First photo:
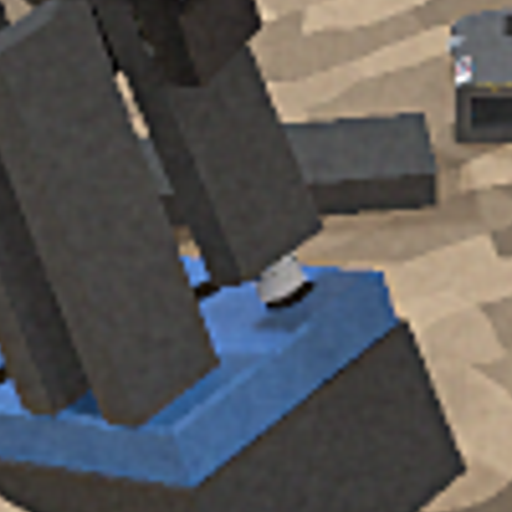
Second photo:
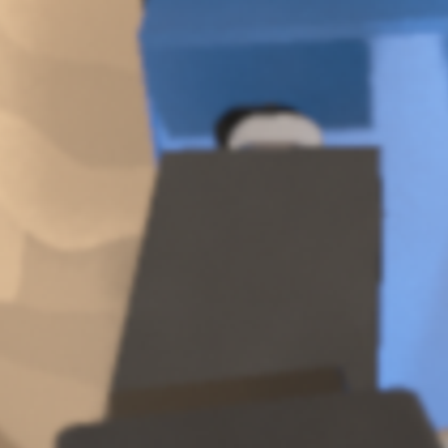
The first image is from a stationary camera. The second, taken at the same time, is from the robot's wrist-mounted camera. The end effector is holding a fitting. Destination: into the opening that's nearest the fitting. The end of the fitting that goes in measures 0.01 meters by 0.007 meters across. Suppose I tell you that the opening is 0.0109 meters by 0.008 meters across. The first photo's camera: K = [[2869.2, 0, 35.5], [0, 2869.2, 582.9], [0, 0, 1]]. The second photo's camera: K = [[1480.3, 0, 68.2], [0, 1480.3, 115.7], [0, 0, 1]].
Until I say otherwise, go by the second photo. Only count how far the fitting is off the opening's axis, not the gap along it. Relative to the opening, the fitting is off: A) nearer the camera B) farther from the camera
A
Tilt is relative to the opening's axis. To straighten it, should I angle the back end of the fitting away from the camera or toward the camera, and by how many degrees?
Toward the camera, 7 degrees
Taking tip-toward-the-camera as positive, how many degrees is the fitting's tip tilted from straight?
7 degrees
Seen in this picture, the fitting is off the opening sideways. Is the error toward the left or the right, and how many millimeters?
Toward the right, 1.8 mm
